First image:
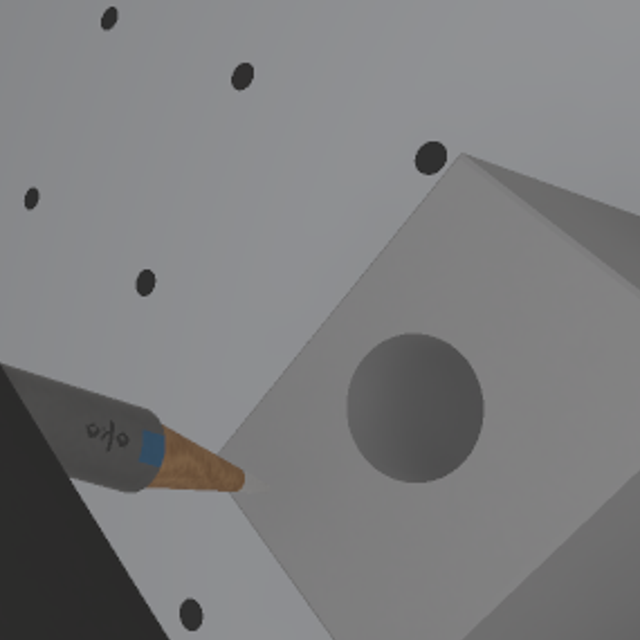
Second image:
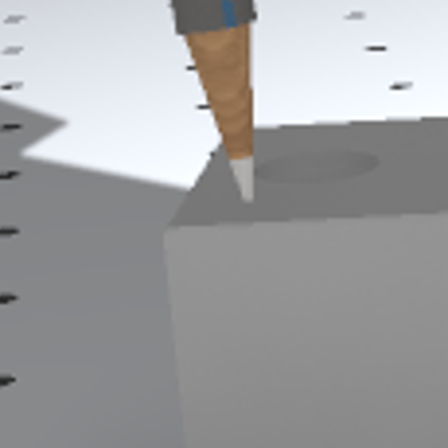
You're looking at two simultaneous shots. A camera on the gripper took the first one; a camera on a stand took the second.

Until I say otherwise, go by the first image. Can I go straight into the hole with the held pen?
Not yet. Tilt the held pen's back end 6 degrees down in the image, pivoting on its leading end. Move the held pen 10.0 mm up in the image and 14.5 mm toward the camera. Then guide it straight in.
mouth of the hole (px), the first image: (411, 407)
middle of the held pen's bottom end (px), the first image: (267, 488)
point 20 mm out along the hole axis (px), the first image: (262, 379)
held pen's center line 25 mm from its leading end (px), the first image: (80, 434)
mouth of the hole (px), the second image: (316, 166)
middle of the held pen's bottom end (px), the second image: (248, 200)
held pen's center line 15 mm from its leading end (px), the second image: (222, 58)
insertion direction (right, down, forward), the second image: [0.07, 0.96, 0.25]
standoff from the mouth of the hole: 1.1 mm
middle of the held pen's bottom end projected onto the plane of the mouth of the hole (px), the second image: (249, 211)
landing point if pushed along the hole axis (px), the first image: (274, 489)
